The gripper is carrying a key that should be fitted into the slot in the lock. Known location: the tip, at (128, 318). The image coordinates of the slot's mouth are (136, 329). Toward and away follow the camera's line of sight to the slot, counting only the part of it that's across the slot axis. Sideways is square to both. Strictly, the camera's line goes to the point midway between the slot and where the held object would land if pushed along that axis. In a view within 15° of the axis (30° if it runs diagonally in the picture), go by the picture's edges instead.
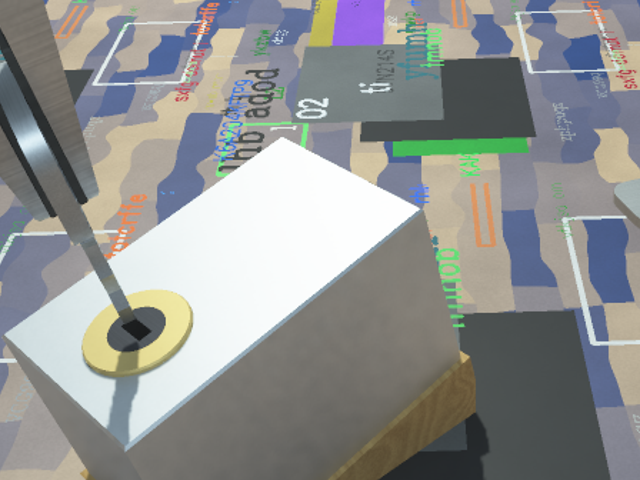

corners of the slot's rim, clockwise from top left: (120, 326), (133, 316), (152, 331), (139, 341)
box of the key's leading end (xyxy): [121, 312, 136, 324]
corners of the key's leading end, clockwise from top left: (121, 317), (133, 312), (136, 318), (124, 324)
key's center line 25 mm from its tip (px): (86, 238)
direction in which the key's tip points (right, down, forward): [0.11, 0.65, 0.75]
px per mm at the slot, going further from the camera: 3.2
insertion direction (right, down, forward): [0.19, 0.74, 0.65]
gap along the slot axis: 0.0039 m
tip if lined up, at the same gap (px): (129, 315)
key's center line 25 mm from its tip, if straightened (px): (80, 226)
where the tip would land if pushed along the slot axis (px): (135, 331)
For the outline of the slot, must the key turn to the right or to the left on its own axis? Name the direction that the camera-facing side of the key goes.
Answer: right
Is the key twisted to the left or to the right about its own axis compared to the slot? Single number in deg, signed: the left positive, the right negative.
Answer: +17
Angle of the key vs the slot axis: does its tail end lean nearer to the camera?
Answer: yes
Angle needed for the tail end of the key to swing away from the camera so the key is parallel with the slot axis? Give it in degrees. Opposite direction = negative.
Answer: +9
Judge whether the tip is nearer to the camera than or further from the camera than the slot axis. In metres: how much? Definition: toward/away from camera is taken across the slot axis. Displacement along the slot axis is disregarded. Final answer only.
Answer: nearer, 0.0006 m
